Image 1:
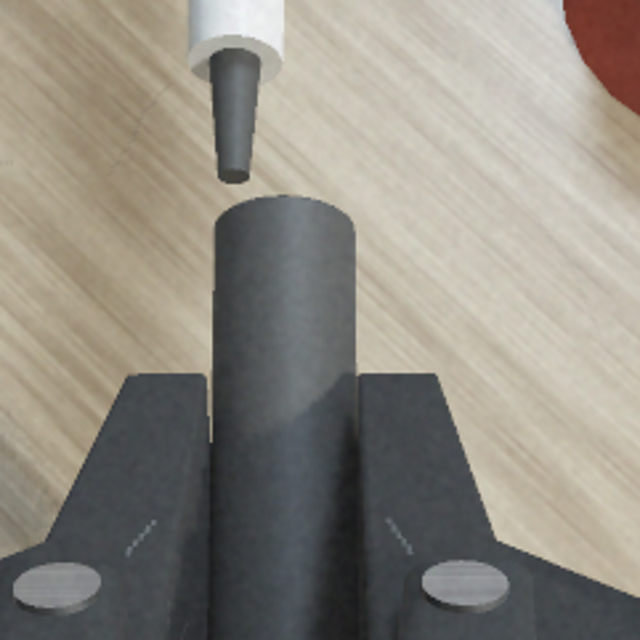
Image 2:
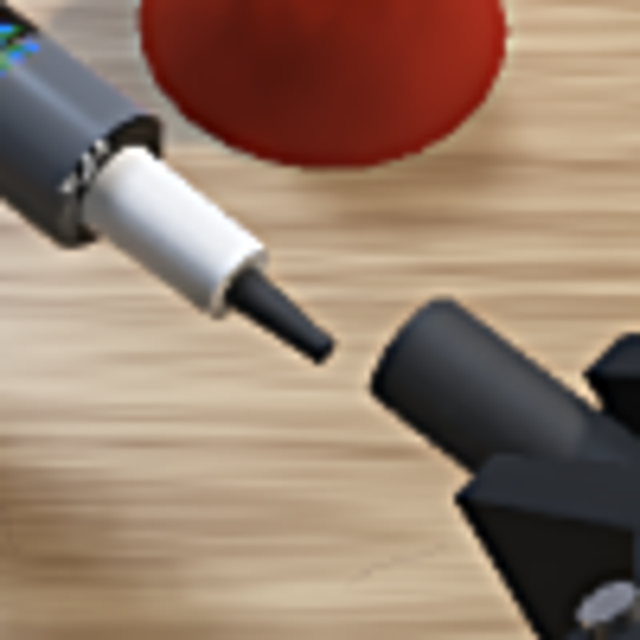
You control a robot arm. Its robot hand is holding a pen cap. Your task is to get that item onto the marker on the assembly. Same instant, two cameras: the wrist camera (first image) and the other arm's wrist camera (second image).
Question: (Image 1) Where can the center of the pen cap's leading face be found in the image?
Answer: [284, 227]
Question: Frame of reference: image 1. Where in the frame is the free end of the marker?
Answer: [233, 176]
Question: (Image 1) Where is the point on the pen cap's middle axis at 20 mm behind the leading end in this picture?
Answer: [283, 467]
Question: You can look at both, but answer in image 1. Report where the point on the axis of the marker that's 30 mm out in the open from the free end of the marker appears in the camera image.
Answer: [228, 529]
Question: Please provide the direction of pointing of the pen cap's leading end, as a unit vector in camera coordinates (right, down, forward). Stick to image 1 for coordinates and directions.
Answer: [-0.01, -0.97, 0.25]
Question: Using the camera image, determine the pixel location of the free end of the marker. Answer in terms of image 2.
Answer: [326, 352]
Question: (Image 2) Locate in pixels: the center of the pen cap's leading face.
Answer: [409, 346]
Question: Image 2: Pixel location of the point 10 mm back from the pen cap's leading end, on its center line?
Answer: [496, 413]
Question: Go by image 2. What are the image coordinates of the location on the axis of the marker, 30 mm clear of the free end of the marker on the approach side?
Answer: [587, 556]
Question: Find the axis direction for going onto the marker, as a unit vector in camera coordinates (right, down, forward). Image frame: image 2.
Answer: [-0.72, -0.59, 0.35]
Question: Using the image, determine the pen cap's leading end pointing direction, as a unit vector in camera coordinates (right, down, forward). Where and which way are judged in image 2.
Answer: [-0.72, -0.59, 0.35]
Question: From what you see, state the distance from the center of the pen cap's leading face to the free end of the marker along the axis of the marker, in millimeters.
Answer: 6
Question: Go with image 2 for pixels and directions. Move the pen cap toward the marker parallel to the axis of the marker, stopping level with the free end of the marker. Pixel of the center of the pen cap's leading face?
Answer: [360, 308]
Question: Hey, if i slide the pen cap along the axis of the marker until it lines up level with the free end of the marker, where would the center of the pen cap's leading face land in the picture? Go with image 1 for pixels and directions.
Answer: [284, 161]
